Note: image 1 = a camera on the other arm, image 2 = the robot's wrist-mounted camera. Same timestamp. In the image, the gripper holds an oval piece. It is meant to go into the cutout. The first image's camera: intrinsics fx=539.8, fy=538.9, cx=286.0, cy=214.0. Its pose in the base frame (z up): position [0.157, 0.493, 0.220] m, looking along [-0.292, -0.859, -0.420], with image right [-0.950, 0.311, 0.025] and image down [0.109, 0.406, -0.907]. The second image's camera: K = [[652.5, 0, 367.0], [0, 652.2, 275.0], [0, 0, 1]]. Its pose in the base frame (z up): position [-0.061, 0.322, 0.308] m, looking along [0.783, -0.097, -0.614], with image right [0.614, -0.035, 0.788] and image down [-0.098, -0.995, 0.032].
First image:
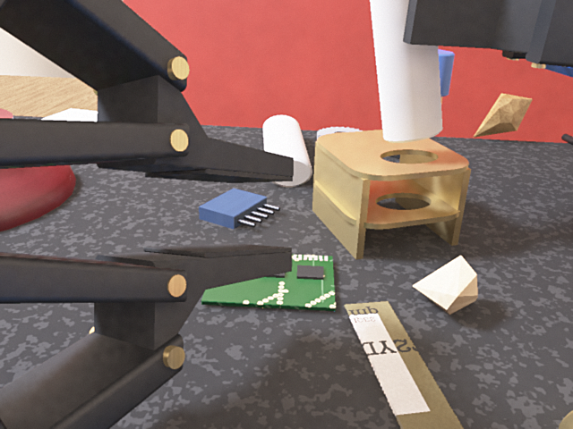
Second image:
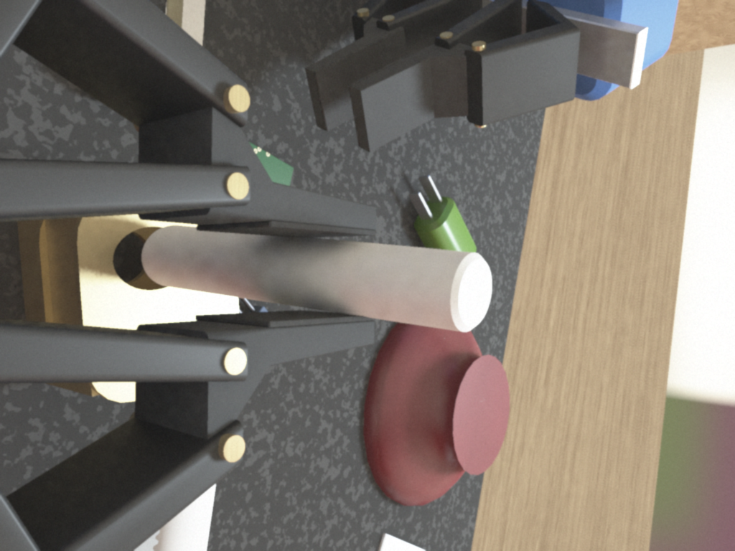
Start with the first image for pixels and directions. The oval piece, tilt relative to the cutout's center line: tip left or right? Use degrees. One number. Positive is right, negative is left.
+11
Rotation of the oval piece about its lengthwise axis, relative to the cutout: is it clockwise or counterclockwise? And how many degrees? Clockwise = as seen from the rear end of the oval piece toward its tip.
Clockwise, 6°
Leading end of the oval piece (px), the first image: (413, 136)
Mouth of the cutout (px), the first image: (409, 156)
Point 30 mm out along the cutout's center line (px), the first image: (418, 81)
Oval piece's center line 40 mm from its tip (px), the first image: (405, 30)
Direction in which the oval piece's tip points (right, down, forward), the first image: [0.16, 0.91, 0.38]
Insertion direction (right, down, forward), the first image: [-0.02, 0.91, 0.42]
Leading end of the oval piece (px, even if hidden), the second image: (172, 255)
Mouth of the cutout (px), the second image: (153, 258)
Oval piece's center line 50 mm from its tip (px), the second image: (332, 275)
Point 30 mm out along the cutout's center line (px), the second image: (225, 260)
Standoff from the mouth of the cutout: 9 mm
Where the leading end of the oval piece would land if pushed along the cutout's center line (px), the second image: (153, 255)
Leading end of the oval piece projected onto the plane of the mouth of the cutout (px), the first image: (410, 157)
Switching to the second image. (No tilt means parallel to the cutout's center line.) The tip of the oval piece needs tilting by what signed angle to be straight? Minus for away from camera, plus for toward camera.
-10°
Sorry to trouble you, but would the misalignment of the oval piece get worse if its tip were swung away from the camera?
No
